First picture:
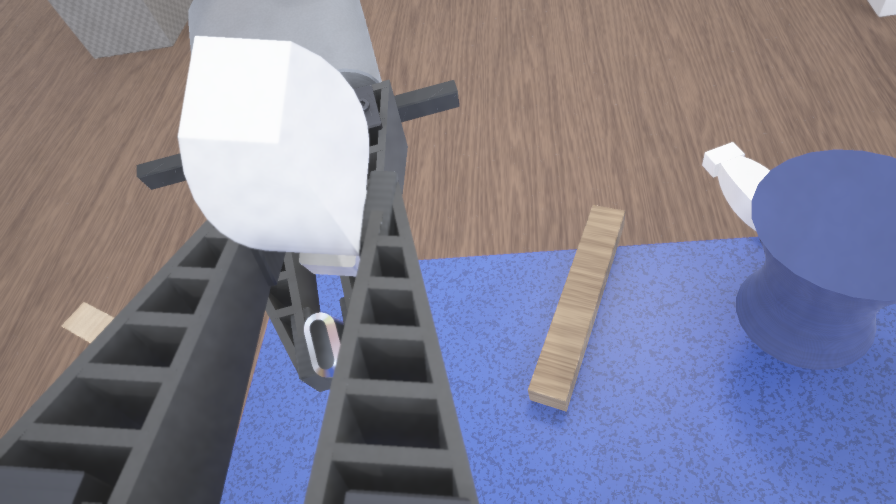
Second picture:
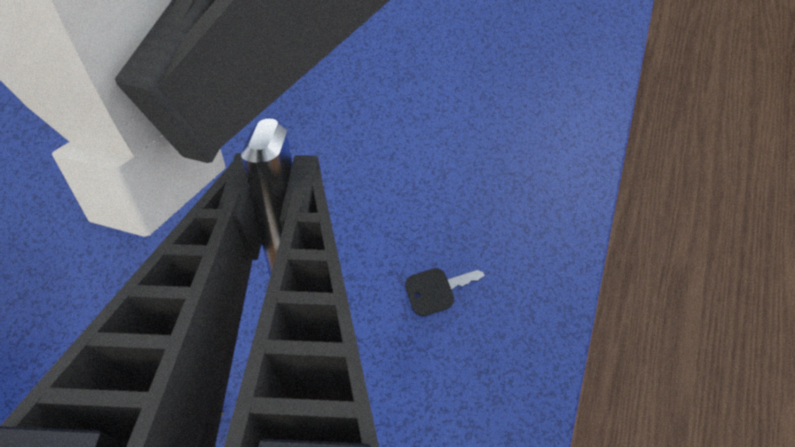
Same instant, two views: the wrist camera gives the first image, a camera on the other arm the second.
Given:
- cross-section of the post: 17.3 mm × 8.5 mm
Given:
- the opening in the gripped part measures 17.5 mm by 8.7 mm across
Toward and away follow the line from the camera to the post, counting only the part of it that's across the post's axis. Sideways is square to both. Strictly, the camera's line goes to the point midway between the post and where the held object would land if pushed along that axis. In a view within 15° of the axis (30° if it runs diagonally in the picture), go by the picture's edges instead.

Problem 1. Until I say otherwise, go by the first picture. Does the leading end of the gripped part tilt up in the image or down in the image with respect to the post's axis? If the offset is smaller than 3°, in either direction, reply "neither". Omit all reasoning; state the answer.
neither

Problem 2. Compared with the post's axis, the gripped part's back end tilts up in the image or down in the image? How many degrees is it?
0°

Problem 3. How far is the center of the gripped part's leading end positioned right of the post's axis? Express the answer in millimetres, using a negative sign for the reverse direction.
4.6

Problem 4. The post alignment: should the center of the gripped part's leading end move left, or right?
left

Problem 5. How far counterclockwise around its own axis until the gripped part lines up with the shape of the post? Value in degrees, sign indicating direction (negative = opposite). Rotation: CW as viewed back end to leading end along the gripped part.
20

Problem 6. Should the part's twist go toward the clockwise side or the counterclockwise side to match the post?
counterclockwise

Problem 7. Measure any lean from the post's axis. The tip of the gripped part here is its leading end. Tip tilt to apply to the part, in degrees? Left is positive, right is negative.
-2°

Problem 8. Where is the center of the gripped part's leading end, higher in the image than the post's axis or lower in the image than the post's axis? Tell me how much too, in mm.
higher, 28.8 mm

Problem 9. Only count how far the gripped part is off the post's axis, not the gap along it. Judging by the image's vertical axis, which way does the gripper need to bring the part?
Down
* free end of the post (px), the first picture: (321, 344)
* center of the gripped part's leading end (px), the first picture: (341, 234)
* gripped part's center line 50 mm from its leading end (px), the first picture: (293, 168)
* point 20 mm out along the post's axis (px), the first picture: (299, 339)
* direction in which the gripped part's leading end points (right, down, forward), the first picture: [-0.01, 0.21, 0.98]
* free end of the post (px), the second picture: (263, 133)
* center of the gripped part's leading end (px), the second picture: (161, 192)
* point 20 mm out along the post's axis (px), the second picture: (246, 47)
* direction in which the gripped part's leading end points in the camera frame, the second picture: [0.03, 0.77, 0.64]
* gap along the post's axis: 3.0 mm
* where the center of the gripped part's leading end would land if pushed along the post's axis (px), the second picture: (166, 205)
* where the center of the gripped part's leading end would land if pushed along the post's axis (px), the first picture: (343, 236)
